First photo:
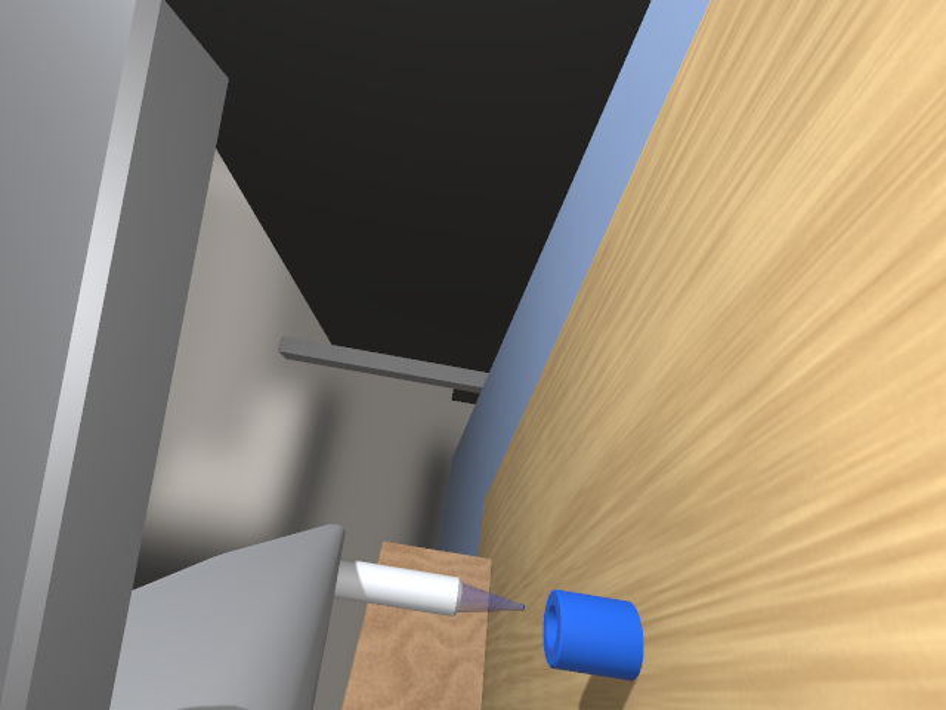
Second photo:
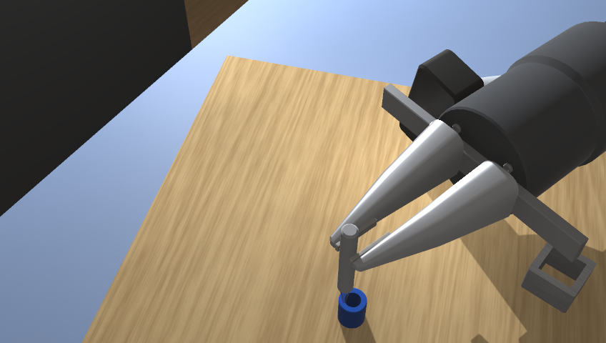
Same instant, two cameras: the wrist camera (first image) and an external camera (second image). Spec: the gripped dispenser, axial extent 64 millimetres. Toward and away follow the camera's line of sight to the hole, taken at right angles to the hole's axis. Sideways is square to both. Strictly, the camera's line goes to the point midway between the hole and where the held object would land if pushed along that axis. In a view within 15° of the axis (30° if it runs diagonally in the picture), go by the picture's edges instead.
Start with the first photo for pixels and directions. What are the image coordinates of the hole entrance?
[551, 626]

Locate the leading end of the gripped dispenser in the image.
[523, 607]

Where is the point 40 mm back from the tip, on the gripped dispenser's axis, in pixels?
[353, 580]

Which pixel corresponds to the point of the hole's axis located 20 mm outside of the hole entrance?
[461, 612]

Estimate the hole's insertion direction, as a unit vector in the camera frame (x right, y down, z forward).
[0.98, 0.18, 0.03]

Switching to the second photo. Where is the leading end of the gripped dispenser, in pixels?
[343, 302]

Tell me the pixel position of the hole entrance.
[352, 299]

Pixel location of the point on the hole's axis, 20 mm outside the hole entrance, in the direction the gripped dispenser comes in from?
[354, 279]

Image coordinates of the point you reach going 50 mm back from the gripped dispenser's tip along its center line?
[348, 248]

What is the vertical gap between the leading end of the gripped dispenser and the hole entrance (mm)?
5.1 mm

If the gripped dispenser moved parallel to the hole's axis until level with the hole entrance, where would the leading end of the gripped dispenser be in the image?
[343, 307]

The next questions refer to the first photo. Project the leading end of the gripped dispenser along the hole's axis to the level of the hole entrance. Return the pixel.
[545, 611]

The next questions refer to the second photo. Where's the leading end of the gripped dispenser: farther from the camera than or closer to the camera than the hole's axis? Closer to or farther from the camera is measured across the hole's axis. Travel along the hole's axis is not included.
closer

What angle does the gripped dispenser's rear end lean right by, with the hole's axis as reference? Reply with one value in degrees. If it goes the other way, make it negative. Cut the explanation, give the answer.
0
